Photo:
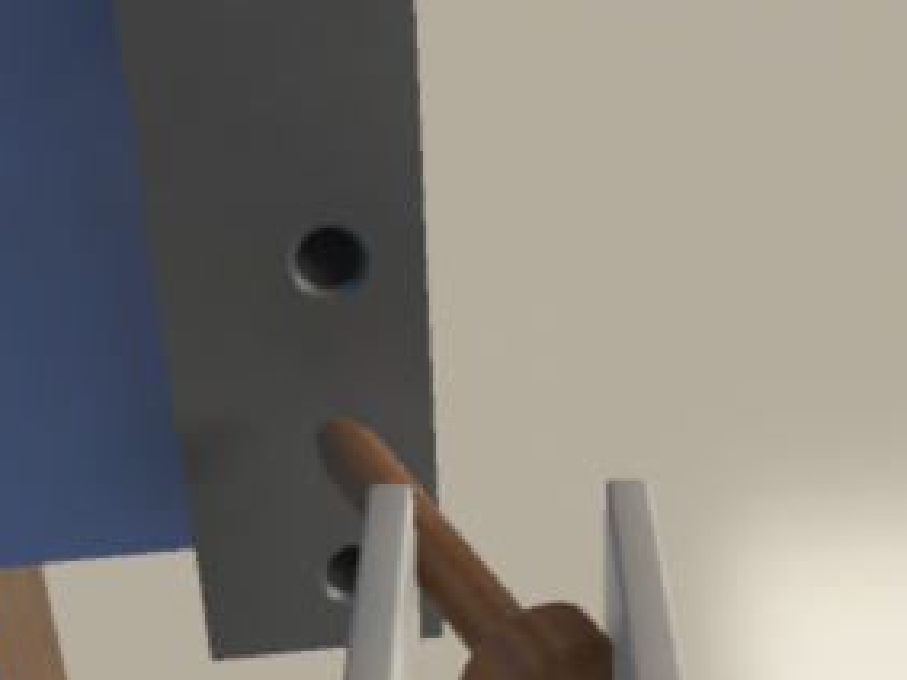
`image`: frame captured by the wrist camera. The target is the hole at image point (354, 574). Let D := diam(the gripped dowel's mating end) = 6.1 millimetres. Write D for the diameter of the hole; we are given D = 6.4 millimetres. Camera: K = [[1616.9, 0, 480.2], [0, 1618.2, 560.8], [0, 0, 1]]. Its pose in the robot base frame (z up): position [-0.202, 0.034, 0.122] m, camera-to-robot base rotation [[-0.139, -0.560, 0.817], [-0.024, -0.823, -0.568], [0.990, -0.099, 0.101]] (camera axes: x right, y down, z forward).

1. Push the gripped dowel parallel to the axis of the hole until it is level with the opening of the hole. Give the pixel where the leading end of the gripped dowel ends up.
(328, 393)

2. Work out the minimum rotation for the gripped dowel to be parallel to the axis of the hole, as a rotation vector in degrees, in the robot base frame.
[0, -24, -11]

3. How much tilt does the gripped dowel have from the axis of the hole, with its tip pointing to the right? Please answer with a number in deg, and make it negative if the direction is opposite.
-23

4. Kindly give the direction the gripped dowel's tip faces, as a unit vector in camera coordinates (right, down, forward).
[-0.53, -0.62, 0.59]

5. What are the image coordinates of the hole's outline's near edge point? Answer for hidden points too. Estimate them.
(351, 550)

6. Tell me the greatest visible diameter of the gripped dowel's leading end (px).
40 px

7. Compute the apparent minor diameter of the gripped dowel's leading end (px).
27 px

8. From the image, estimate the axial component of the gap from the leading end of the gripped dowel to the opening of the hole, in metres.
0.008 m

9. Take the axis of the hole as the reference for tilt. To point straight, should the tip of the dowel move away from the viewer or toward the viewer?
away

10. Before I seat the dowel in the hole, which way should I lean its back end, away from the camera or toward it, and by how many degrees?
Toward the camera, by 13 degrees.

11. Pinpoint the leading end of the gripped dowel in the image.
(333, 433)

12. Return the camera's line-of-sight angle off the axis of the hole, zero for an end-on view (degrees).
35 degrees

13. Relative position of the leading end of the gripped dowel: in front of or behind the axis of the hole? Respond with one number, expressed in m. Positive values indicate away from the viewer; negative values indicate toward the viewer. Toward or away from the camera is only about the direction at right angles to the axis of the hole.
-0.023

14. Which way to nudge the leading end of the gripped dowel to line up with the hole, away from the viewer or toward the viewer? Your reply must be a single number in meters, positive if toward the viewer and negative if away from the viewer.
-0.023

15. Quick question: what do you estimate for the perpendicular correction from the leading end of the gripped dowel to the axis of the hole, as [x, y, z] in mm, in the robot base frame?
[0.0, -22.9, 1.2]
